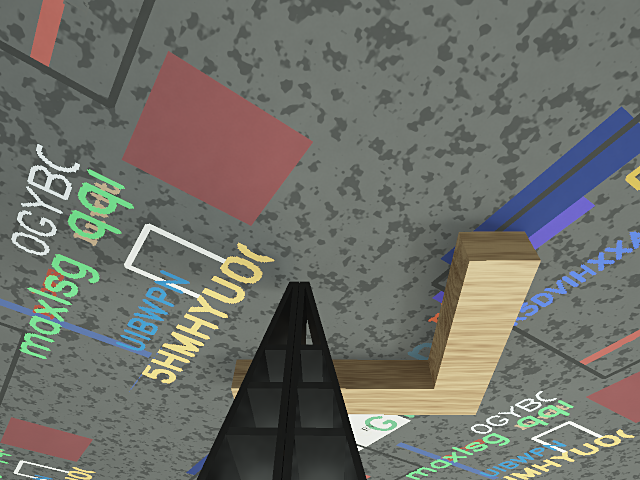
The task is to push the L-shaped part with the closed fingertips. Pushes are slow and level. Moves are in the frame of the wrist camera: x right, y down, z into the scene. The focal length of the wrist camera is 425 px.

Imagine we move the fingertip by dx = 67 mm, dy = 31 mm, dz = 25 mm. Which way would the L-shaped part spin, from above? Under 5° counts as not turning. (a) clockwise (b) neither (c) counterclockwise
a

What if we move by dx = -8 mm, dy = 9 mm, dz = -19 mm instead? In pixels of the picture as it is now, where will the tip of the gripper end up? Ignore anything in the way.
(270, 339)

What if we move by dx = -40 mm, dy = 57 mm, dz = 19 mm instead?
(197, 440)

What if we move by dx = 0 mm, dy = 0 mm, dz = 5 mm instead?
(301, 296)

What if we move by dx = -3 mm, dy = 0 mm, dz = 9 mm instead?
(293, 294)

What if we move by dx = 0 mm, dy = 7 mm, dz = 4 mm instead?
(301, 316)

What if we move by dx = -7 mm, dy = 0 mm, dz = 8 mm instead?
(282, 295)

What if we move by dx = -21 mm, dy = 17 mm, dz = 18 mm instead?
(248, 335)
